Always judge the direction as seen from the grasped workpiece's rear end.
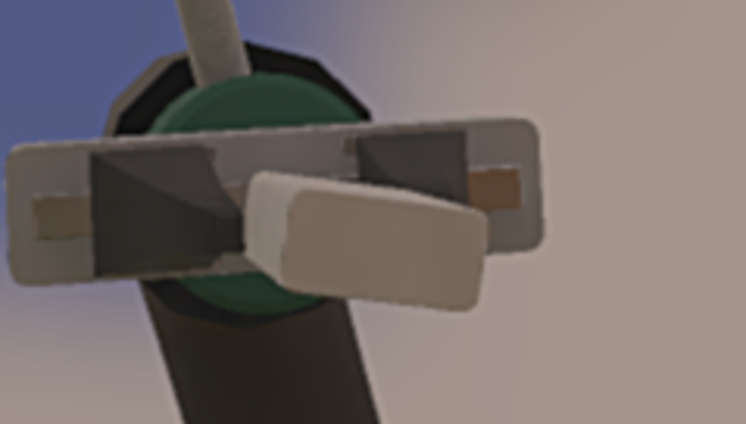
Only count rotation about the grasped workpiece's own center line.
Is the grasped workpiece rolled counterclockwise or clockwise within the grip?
Counterclockwise
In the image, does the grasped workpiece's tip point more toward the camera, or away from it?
Toward
